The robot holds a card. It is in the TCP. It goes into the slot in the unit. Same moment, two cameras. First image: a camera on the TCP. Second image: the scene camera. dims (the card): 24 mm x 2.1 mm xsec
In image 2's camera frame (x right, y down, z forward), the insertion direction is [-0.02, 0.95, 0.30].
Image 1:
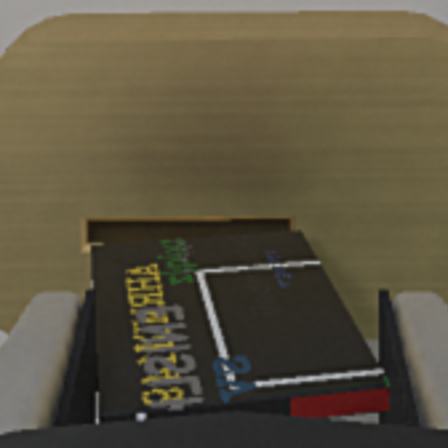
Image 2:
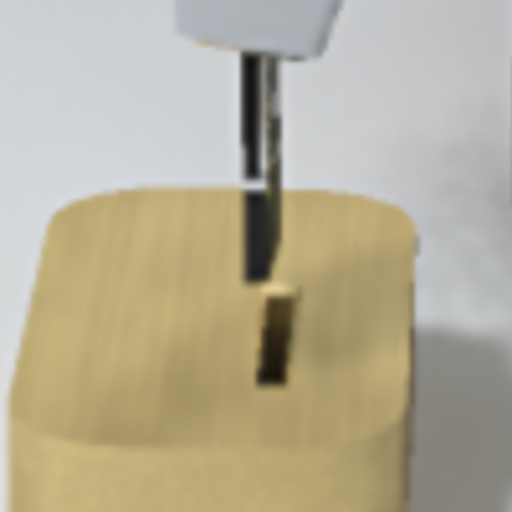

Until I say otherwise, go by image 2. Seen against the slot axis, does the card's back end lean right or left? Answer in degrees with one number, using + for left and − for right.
1

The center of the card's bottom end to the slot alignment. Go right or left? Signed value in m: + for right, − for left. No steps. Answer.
0.0011

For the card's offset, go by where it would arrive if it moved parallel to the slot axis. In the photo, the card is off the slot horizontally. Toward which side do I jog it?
The right side

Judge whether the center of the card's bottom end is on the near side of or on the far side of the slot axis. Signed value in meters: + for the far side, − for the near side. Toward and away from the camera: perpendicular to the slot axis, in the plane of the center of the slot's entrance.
0.0014

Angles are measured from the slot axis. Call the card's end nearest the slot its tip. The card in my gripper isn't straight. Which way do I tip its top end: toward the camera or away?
Toward the camera.

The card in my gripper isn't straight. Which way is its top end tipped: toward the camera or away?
Away from the camera.
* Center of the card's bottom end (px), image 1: (197, 247)
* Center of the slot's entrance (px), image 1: (188, 233)
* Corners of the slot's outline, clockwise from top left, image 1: (86, 222), (290, 220), (291, 244), (85, 246)
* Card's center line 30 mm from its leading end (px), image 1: (244, 399)
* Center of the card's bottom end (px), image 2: (263, 262)
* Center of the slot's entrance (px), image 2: (275, 334)
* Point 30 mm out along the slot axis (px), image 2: (277, 6)
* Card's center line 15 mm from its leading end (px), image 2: (260, 91)
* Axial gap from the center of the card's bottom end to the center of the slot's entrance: 0.0062 m
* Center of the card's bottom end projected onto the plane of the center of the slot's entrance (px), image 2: (263, 329)
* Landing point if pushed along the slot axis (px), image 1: (199, 223)
